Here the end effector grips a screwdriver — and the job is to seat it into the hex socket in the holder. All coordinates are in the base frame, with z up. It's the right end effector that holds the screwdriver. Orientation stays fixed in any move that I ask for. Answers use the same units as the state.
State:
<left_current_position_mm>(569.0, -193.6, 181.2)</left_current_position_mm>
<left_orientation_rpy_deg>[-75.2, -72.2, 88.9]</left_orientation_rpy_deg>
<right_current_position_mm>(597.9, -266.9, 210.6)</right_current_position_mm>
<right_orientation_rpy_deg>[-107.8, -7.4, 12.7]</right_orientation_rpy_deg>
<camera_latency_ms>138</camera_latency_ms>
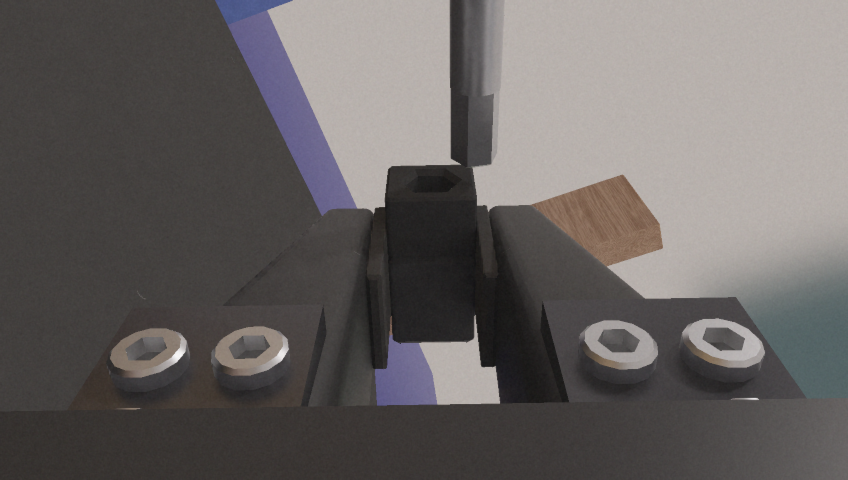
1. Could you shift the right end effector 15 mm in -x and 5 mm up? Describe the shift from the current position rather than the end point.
(-15.0, 0.0, 5.0)
